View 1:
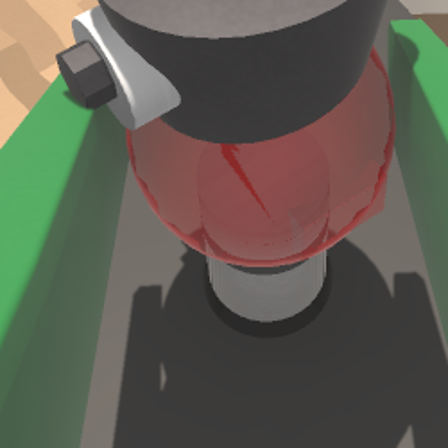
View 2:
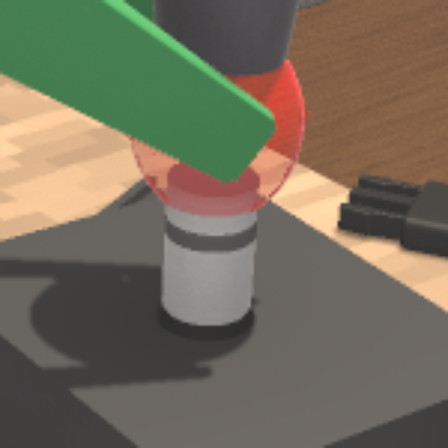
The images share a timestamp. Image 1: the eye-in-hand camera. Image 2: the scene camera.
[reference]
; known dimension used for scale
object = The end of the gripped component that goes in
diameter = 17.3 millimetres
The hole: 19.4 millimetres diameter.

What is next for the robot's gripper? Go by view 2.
It's lined up and straight, so slide it straight in.
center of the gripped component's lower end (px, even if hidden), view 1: (267, 268)
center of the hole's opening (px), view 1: (267, 275)
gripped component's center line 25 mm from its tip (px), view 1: (263, 182)
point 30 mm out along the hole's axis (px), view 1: (263, 172)
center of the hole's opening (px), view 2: (205, 315)
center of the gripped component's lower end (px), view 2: (206, 304)
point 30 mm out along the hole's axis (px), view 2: (213, 176)
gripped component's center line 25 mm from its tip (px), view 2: (213, 188)
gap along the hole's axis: 2.5 mm
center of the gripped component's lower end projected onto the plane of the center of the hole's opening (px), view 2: (205, 315)
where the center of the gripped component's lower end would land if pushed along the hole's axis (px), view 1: (267, 275)
